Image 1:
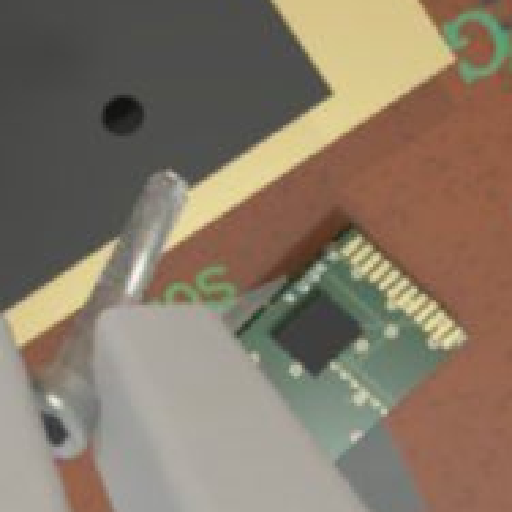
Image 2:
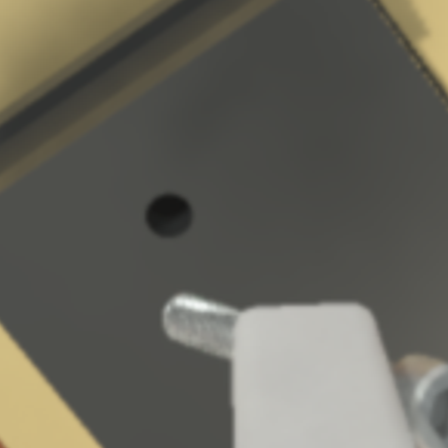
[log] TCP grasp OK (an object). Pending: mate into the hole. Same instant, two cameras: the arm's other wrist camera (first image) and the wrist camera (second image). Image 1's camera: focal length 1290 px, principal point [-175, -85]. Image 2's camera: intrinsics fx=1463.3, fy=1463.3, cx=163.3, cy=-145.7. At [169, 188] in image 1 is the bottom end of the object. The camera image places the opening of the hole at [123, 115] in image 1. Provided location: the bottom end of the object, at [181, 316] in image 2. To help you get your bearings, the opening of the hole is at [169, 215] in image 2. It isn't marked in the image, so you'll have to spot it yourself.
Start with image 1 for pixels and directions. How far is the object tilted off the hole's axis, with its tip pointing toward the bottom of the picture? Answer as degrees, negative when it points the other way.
-14

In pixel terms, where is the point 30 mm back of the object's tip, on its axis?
[61, 402]

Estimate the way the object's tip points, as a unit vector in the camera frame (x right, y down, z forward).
[0.49, -0.40, 0.77]

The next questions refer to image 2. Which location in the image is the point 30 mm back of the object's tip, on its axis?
[418, 401]

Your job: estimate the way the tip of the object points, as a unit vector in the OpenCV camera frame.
[-0.54, 0.07, 0.84]

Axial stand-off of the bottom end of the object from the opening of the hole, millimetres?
20 mm

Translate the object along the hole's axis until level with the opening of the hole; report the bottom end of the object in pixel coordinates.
[173, 215]

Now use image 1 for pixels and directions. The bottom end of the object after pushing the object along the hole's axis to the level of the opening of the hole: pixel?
[118, 116]

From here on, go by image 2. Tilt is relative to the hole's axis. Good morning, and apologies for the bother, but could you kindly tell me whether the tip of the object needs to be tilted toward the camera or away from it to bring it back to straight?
Toward

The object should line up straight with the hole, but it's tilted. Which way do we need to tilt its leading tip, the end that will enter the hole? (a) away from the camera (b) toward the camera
b
